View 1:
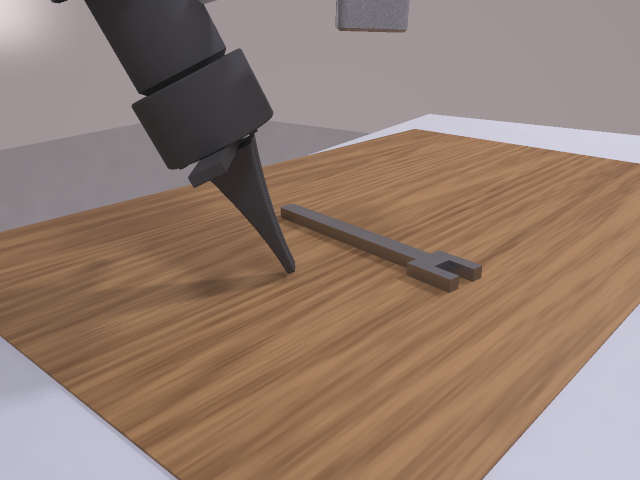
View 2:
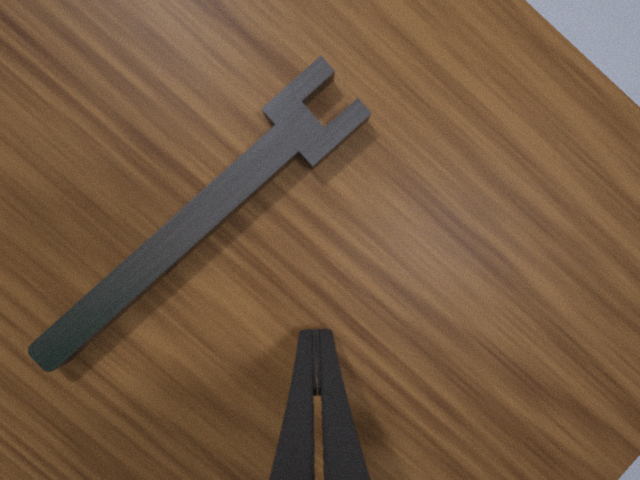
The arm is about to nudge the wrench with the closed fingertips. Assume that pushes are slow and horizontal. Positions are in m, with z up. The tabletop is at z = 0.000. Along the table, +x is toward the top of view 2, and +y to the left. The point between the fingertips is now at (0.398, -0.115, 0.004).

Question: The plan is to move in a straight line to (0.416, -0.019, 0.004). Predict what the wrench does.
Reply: It slides, and turns clockwise by about 15° (seen from above).

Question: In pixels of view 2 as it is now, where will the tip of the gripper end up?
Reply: (74, 287)

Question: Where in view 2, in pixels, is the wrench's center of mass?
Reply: (209, 211)
